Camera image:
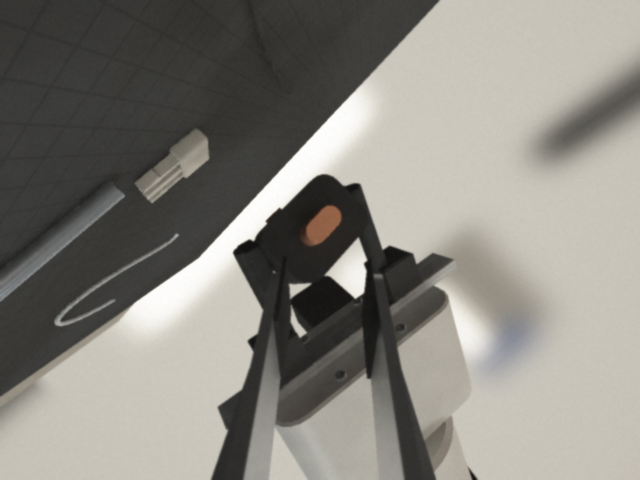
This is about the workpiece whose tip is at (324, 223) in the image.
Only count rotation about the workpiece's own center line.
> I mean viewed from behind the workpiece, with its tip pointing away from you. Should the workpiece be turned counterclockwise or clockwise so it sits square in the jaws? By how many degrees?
Counterclockwise, 15 deg
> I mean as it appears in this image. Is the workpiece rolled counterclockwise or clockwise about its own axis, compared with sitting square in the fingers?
Counterclockwise
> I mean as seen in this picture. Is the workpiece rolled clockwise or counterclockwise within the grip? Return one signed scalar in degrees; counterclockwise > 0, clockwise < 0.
15
